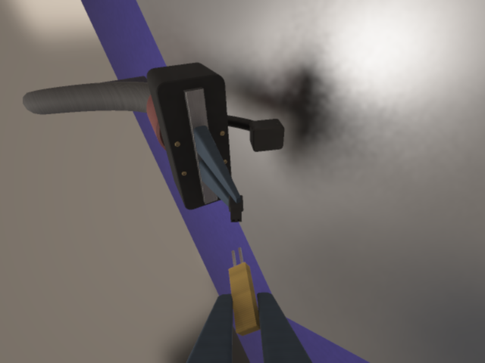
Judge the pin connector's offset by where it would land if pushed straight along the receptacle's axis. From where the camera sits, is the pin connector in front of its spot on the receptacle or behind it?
in front
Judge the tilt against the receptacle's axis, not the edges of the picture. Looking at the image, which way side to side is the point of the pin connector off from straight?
Left
